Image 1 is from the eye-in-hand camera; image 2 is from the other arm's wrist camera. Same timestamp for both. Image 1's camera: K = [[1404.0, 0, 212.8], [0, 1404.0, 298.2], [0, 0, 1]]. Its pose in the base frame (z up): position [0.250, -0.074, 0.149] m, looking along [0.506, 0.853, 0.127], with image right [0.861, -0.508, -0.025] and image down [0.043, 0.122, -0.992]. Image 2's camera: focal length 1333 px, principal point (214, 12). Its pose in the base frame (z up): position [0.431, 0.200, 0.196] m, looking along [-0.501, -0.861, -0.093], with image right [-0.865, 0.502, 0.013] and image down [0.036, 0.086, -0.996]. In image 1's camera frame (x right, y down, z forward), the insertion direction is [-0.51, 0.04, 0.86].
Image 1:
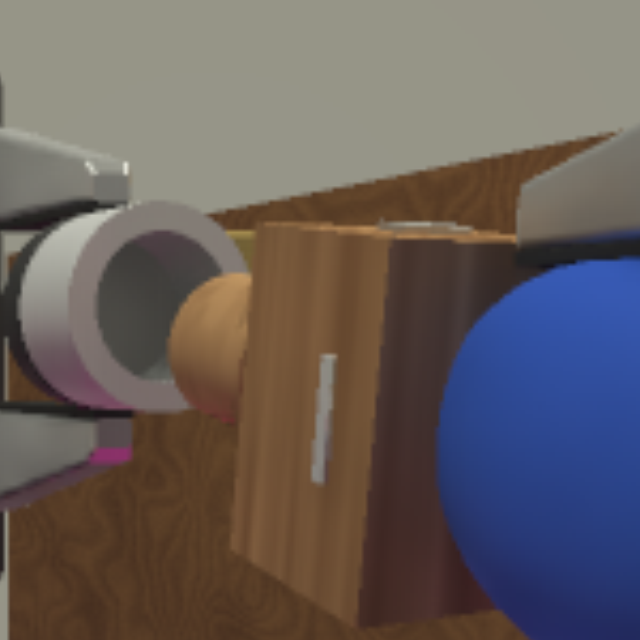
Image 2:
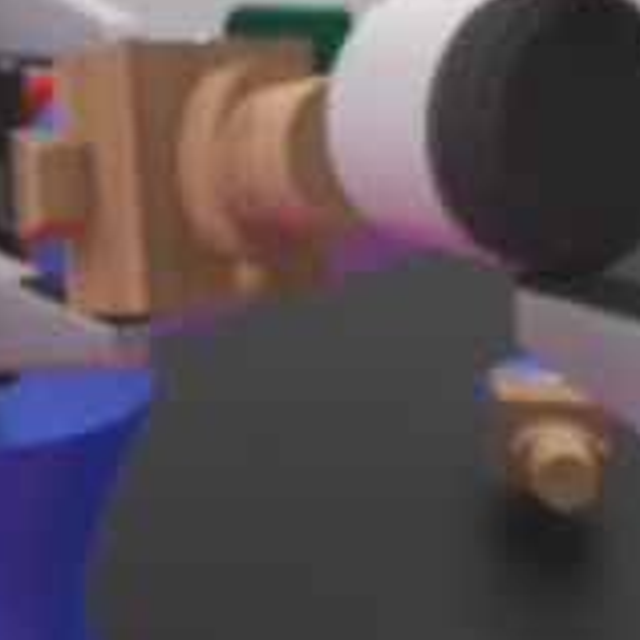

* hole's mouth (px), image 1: (164, 306)
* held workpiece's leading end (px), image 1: (229, 344)
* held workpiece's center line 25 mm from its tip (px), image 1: (344, 381)
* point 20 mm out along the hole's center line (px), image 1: (244, 301)
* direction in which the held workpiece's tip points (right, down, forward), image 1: [-0.50, -0.13, 0.86]
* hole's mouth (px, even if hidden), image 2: (432, 113)
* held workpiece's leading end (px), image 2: (348, 152)
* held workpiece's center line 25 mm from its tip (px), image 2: (239, 167)
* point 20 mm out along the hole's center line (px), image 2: (326, 102)
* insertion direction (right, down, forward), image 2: [0.50, 0.00, -0.87]
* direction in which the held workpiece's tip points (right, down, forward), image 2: [0.49, -0.17, -0.86]
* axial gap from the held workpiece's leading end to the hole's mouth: 11.7 mm
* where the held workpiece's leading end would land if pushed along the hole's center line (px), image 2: (412, 162)
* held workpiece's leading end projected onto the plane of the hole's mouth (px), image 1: (183, 345)

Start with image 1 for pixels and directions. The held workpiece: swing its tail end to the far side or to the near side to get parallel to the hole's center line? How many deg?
1 deg to the far side

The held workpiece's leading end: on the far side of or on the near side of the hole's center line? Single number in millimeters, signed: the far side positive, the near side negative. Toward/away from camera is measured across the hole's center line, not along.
2.6

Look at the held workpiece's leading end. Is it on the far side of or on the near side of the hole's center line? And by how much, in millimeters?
2.6 mm to the far side

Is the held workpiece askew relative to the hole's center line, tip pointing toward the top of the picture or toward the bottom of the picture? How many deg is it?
10 deg up

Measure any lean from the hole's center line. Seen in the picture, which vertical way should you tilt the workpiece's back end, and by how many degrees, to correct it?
Up, 10°

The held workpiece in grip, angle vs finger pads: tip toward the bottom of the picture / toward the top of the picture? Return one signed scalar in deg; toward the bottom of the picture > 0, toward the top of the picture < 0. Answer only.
-10

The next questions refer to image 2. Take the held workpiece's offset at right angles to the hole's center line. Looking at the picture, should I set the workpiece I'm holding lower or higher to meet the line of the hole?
higher

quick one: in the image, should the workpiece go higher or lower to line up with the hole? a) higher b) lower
a
